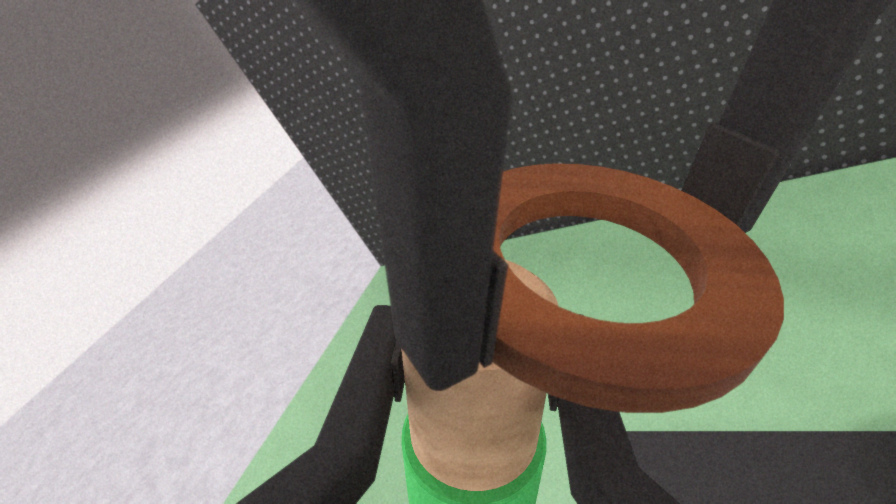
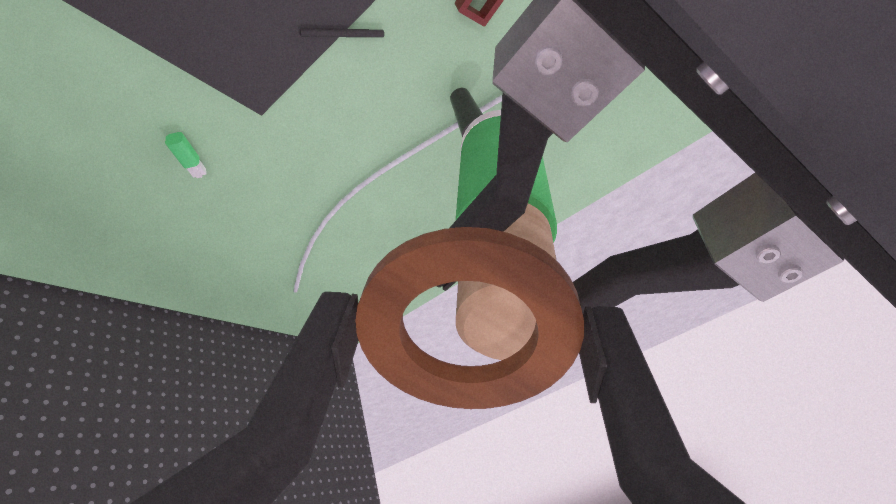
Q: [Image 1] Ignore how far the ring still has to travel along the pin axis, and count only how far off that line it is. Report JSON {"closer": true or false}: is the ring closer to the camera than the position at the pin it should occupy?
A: {"closer": true}
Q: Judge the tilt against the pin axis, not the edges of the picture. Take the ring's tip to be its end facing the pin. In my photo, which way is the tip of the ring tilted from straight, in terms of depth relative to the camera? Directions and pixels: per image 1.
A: Away from the camera
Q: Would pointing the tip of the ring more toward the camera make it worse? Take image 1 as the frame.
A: No
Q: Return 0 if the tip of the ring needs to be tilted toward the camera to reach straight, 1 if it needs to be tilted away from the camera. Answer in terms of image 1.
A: 0
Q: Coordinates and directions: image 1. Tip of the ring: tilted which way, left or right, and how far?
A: 3° to the left
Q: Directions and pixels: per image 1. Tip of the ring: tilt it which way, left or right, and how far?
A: 3° to the right
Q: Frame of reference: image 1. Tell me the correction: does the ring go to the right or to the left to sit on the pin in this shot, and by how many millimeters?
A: To the left, 15.5 millimeters
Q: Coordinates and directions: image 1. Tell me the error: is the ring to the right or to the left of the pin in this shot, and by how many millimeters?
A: To the right, 15.5 millimeters
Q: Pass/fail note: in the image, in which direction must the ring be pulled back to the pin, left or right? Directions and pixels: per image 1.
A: Left
